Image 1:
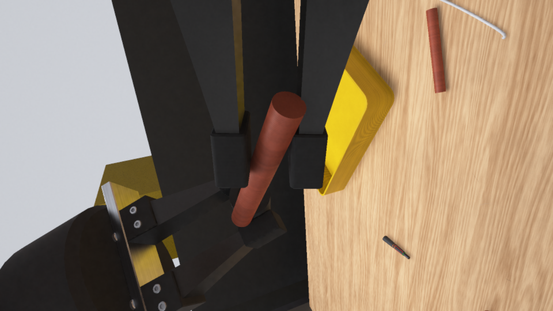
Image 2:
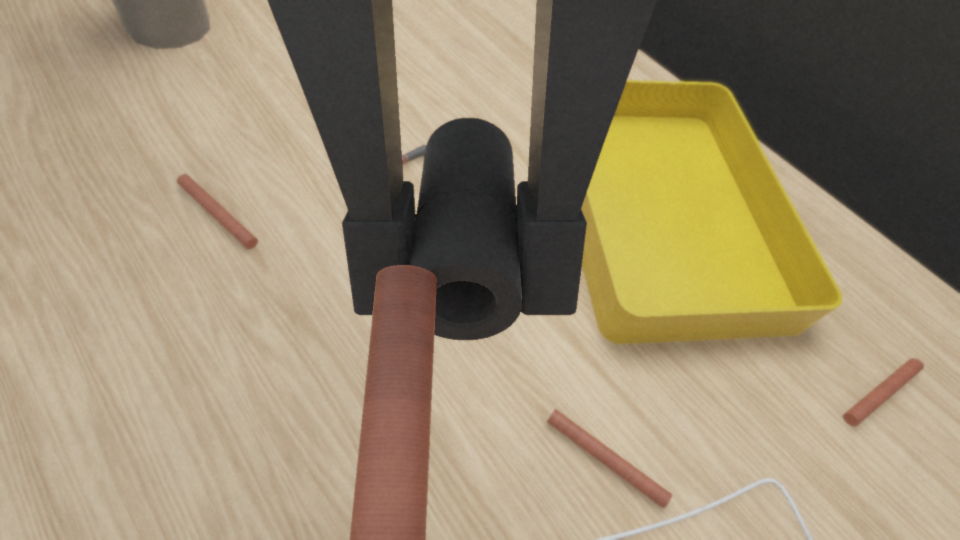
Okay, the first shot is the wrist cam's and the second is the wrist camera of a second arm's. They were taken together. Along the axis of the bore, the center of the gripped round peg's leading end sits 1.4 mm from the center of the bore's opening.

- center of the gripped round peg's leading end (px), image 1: (241, 217)
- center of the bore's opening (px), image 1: (249, 194)
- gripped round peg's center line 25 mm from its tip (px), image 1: (252, 192)
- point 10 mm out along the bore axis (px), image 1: (248, 187)
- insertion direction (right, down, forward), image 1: [0.00, 0.44, 0.90]
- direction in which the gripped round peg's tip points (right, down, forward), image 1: [-0.24, 0.54, 0.80]
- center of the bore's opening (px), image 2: (463, 305)
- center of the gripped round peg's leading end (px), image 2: (406, 279)
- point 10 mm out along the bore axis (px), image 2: (461, 357)
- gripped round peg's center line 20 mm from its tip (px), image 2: (397, 413)
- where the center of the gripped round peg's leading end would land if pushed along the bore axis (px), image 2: (407, 272)
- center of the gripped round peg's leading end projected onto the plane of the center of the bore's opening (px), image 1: (241, 218)
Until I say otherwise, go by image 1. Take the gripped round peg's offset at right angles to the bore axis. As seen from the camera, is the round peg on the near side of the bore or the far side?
near
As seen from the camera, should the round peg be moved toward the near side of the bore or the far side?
far
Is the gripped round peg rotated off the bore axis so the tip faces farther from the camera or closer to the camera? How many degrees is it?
4° closer
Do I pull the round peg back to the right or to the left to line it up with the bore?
right
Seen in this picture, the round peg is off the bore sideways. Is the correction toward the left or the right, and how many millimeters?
Toward the right, 6 mm
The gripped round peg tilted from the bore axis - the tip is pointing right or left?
left
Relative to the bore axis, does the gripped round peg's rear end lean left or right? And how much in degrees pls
16° right
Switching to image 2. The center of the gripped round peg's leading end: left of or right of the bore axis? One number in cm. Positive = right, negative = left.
-0.9
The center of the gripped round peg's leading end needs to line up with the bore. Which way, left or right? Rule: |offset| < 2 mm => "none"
right
